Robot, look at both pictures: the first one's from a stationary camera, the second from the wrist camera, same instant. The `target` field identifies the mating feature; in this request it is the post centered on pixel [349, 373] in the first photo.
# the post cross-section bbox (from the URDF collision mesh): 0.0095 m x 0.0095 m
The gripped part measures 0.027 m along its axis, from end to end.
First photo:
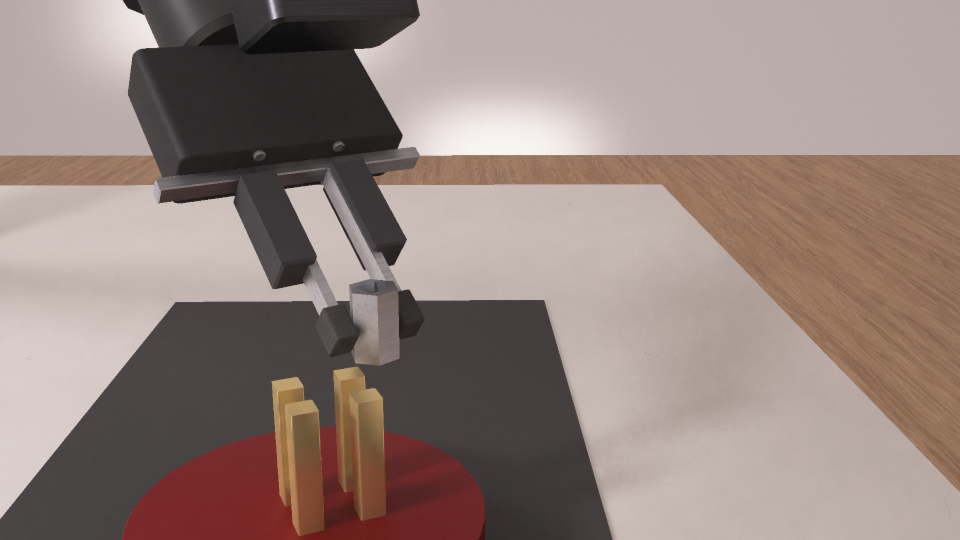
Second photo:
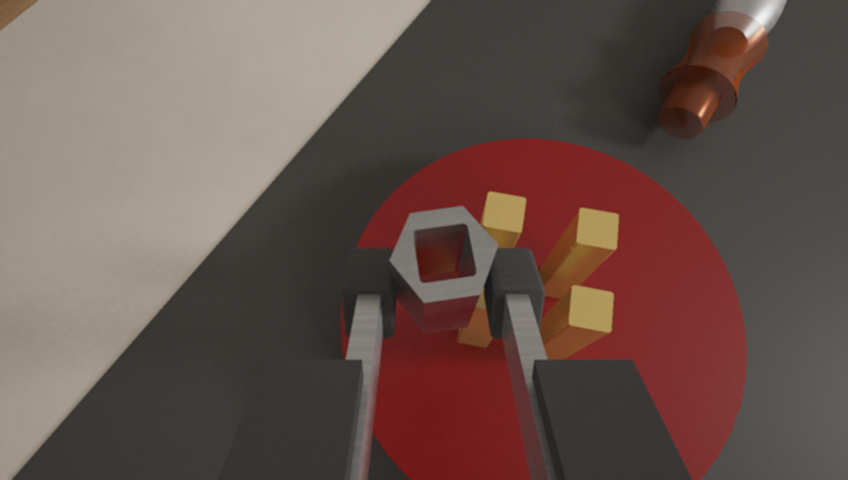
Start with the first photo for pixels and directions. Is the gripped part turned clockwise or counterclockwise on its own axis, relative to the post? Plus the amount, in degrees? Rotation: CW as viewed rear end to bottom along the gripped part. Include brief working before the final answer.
Across its bottom, its midline runs from (356,363) to (394,349)
Matched to the post, that would run from (352,360) to (398,352)
So it's rolled about 20° counterclockwise
=> Counterclockwise, 20°

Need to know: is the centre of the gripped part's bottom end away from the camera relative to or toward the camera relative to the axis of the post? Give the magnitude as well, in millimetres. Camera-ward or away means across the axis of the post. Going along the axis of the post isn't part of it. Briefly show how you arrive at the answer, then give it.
The first photo: bottom at (375,356), post at (349,373)
The second photo: bottom at (439,294), post at (492,289)
Let g be the gap along the axis, d the offset away from the first photo's camera, and s the offset to the right in the first photo
s ≈ 9.9 mm
In the first photo it looks 5.8 mm out along the axis: 0.91 g + 0.41 d - 0.01 s = 5.8
In the second photo it looks -5.9 mm out along the axis: 0.3 g - 0.95 d + 0.03 s = -5.9
Solving: g = 3.1 mm, d = 7.5 mm
=> Away, 7.5 mm

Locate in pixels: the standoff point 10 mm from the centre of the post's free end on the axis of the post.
(348,348)

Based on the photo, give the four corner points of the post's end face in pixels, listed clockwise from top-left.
(332,370), (357,366), (365,376), (340,380)

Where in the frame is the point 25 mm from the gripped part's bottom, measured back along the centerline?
(373,293)

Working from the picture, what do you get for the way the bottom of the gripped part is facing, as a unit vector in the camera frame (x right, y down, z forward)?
[-0.01, 0.95, 0.31]

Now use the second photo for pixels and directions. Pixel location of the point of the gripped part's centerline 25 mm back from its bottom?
(443,257)

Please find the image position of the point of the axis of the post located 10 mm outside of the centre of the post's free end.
(498,276)

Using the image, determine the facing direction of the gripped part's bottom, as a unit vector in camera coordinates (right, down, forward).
[0.00, 0.36, 0.93]

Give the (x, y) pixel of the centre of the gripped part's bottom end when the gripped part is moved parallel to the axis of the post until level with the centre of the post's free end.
(439,297)

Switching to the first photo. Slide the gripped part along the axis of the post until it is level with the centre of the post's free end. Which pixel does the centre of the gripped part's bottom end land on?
(375,363)

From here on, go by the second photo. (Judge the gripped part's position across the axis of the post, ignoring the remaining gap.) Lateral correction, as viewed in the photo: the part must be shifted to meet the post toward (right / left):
Right

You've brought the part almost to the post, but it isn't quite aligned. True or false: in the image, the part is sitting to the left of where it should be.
True

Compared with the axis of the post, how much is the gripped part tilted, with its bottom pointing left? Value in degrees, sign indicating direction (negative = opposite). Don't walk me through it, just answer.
0
